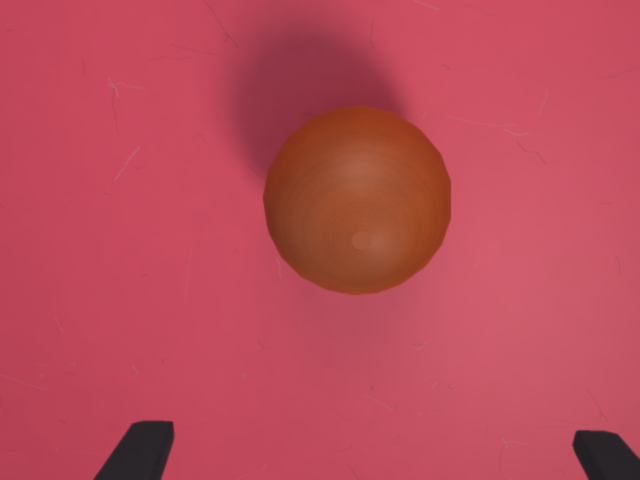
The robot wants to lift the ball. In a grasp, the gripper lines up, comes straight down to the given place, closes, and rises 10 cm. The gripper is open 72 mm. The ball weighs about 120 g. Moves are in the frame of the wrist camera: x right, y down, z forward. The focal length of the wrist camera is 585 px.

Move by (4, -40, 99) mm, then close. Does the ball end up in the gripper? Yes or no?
No

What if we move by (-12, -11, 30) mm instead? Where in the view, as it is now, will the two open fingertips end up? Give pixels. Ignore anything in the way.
(152, 339) and (464, 346)

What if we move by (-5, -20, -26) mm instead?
(90, 342) and (620, 354)

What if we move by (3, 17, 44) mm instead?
(229, 440) and (512, 447)

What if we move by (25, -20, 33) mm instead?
(313, 299) and (617, 306)

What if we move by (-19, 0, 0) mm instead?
(67, 429) and (467, 438)
